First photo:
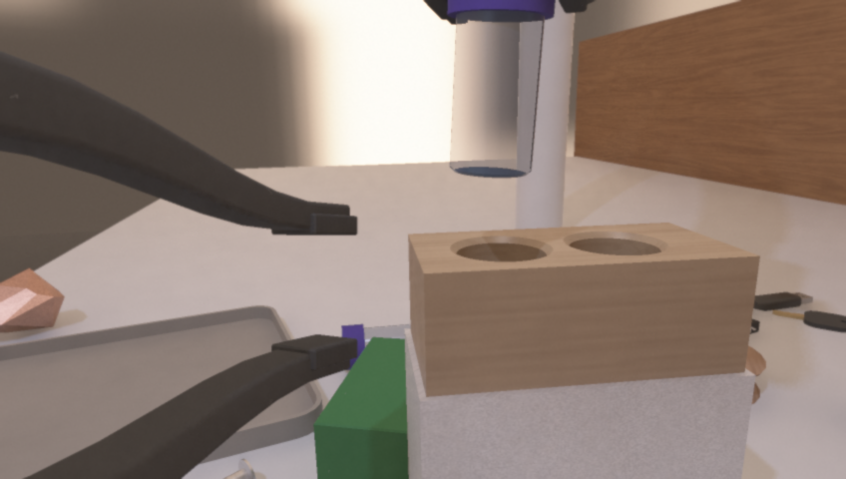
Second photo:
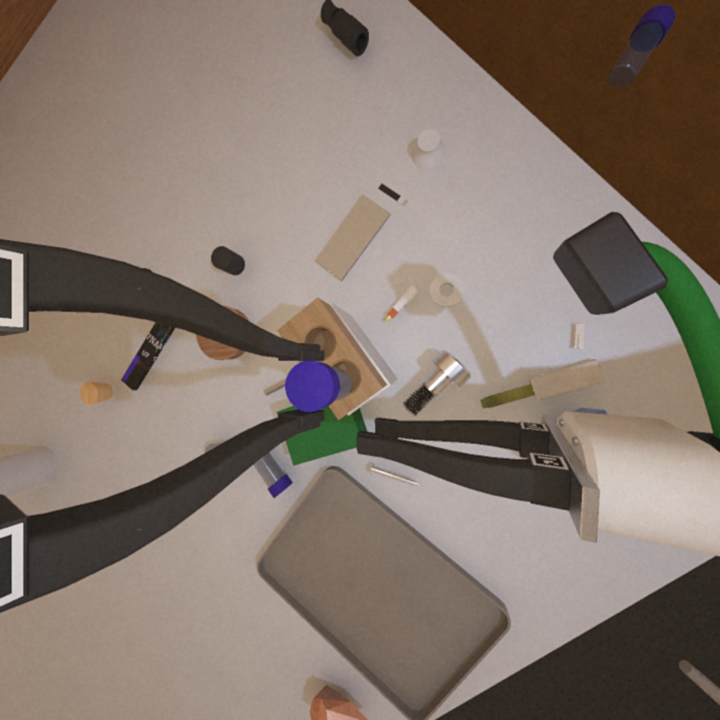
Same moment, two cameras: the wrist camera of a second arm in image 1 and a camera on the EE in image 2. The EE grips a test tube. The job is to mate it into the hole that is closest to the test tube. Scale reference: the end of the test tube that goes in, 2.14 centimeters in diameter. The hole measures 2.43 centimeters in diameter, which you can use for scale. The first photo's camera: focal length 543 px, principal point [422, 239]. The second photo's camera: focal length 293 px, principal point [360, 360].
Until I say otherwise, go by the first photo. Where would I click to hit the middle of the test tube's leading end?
[490, 172]

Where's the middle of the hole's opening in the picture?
[501, 247]

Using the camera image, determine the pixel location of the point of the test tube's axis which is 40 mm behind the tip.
[500, 8]

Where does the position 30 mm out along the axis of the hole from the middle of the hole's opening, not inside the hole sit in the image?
[502, 135]

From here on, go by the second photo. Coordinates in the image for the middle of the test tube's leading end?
[336, 384]

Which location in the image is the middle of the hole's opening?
[343, 377]

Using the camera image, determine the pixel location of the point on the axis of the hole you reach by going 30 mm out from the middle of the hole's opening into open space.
[330, 380]

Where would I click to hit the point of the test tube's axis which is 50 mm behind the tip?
[309, 385]

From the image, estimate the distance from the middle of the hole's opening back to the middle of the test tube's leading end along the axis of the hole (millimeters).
20.5 mm

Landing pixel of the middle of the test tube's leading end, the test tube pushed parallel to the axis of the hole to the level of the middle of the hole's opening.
[344, 381]

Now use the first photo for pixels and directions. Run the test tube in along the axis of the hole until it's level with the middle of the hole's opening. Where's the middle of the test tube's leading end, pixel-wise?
[489, 247]

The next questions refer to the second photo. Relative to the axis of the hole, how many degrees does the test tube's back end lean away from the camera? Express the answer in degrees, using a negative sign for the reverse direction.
-1

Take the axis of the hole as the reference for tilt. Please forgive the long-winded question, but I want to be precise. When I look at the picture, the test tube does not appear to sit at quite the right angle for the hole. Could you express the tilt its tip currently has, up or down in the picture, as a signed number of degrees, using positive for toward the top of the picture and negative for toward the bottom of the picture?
-3°

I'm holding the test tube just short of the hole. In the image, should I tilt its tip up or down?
Up
